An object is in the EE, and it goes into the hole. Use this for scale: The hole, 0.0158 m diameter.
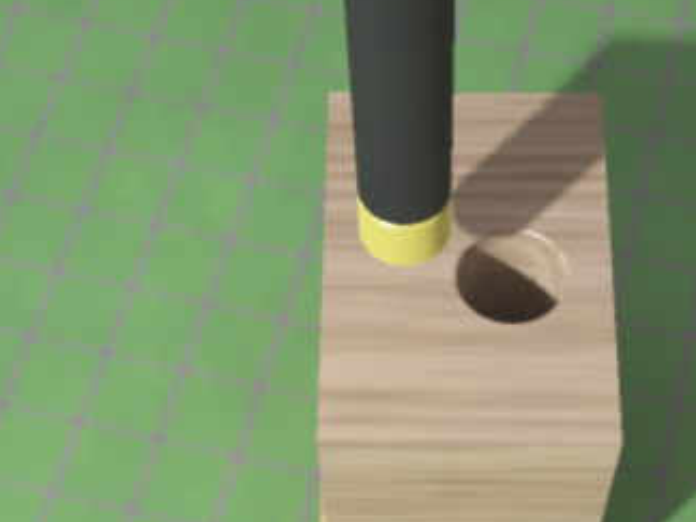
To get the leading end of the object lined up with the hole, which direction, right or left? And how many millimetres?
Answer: Right, 15 mm
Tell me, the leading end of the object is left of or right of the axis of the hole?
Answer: Left
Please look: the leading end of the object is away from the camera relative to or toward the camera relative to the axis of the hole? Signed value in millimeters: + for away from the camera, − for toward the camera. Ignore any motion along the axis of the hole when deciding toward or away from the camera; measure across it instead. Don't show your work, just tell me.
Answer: -2
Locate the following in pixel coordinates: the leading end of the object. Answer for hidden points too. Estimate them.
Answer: [405, 232]
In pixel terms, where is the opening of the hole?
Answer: [511, 275]
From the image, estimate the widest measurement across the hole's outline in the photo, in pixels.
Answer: 111 px
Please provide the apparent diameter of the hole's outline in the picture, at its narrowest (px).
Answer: 92 px
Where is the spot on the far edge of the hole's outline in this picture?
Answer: [513, 230]
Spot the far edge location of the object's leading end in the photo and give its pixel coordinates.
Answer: [407, 201]
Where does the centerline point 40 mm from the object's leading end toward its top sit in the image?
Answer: [399, 9]
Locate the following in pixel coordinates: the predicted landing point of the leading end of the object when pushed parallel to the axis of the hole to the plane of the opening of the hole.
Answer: [405, 282]
